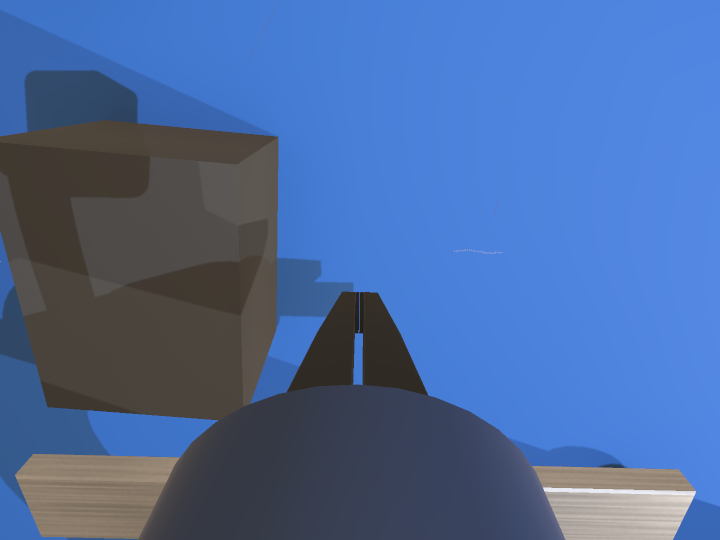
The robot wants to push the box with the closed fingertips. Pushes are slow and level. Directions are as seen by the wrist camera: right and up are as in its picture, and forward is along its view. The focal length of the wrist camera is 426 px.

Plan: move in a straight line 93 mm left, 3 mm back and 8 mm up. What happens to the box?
It slides along with almost no turn.
